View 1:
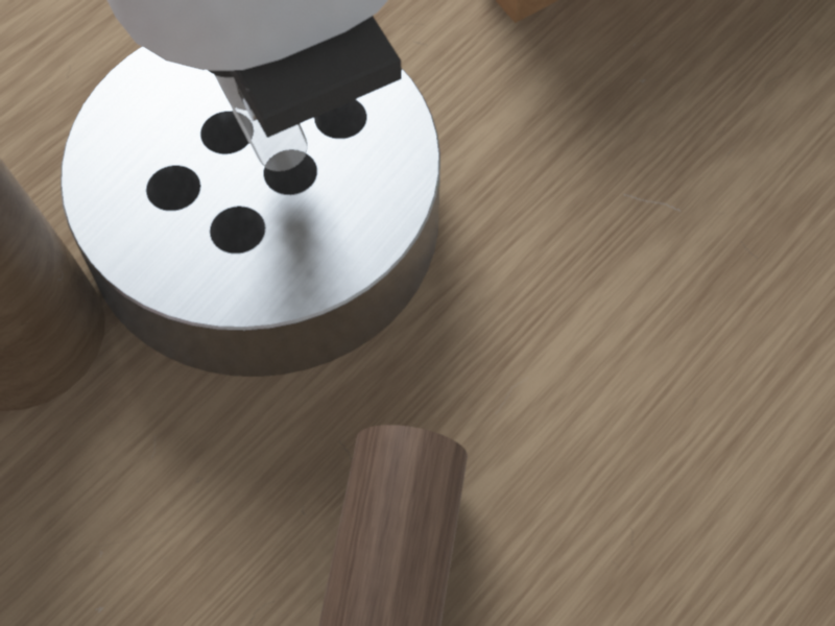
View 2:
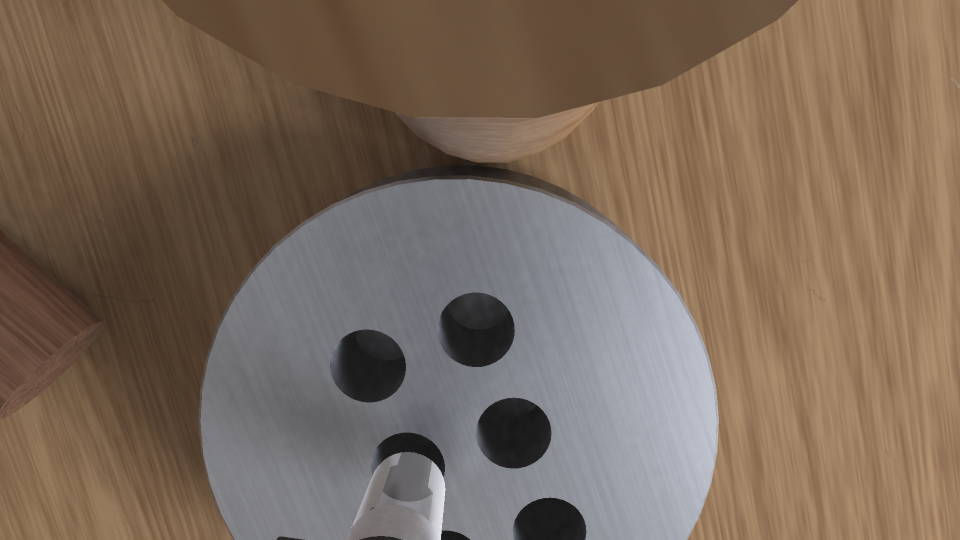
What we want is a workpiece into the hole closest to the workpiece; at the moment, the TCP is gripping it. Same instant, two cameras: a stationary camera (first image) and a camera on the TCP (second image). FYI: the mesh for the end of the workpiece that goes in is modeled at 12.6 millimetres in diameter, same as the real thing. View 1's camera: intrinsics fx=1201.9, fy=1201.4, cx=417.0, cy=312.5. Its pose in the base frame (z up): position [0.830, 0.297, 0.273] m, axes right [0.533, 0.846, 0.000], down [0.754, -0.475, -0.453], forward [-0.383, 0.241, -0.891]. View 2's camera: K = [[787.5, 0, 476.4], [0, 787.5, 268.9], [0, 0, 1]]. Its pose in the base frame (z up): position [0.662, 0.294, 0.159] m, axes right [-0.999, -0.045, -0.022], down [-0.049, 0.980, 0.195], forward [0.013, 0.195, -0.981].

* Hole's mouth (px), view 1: x=290, y=172
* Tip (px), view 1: x=282, y=149
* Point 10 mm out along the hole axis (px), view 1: x=286, y=148
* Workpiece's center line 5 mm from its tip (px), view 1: x=277, y=138
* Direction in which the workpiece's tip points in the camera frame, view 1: [0.14, 0.39, 0.91]
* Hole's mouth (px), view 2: x=407, y=467
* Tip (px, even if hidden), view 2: x=408, y=487
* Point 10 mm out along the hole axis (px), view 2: x=401, y=493
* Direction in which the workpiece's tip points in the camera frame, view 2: [-0.01, -0.04, 1.00]
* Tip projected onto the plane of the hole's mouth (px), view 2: x=413, y=464
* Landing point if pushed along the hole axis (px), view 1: x=286, y=170
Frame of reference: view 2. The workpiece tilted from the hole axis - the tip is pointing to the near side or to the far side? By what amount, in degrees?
Far side, 9 deg
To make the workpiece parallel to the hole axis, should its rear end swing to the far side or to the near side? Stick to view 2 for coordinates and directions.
Far side
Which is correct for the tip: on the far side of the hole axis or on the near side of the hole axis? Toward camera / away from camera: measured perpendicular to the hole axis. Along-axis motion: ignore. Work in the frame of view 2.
Near side
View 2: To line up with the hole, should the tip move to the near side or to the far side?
Far side
